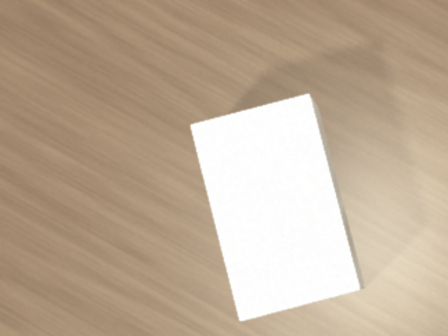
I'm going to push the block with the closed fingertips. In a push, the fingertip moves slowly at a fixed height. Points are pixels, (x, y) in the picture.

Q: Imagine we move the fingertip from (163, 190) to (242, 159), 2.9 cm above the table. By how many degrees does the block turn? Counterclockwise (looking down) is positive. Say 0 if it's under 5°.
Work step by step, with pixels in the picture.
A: In the picture, it goes mostly right.
The center of mass is at (280, 209).
The push's line passes above the center of mass.
Pushing right, above the center of mass, turns it clockwise.
Answer: -21
